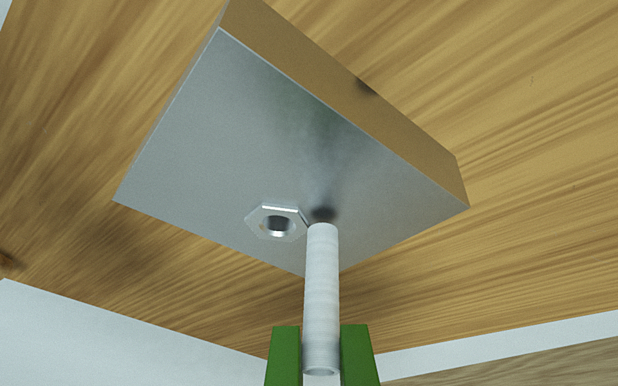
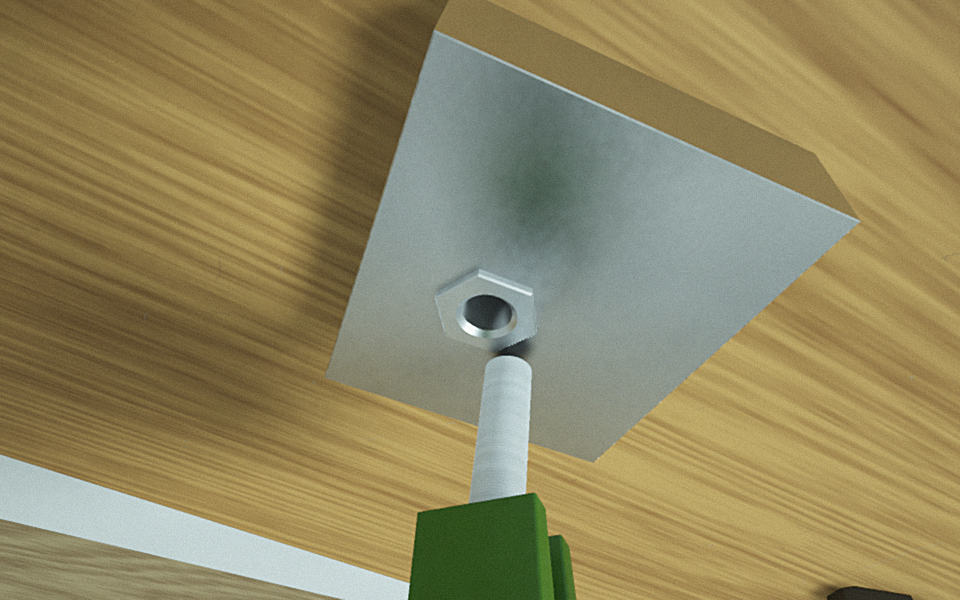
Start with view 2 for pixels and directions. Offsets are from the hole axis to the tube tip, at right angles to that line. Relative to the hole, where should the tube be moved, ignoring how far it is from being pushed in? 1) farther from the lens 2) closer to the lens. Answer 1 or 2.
2
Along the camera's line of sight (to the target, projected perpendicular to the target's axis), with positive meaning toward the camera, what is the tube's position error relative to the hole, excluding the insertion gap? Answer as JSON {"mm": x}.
{"mm": -15.9}
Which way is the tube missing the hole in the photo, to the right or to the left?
It's missing it to the right.
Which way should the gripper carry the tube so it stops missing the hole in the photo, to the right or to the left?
It should carry it to the left.
